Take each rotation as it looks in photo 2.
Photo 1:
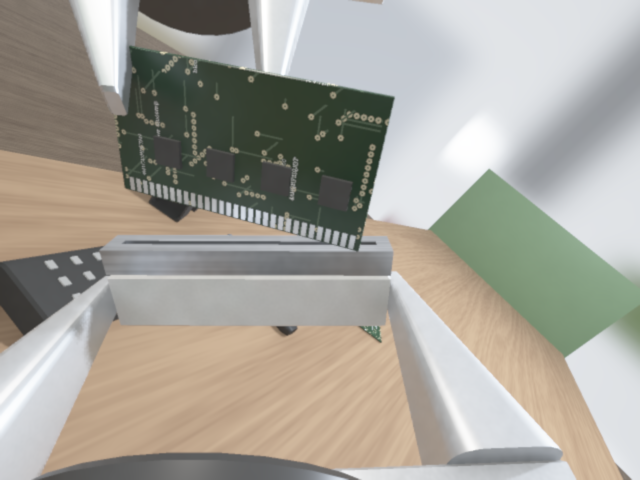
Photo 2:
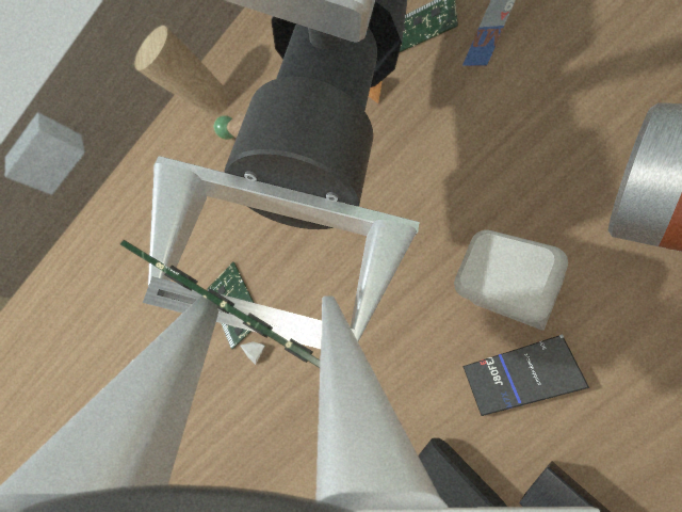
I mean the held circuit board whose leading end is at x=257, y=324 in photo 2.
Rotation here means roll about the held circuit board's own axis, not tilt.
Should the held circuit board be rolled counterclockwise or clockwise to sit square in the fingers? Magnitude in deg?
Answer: Counterclockwise, 30°
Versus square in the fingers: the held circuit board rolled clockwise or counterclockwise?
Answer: Clockwise
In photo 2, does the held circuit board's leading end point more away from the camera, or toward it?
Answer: Away
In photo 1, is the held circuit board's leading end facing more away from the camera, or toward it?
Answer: Away
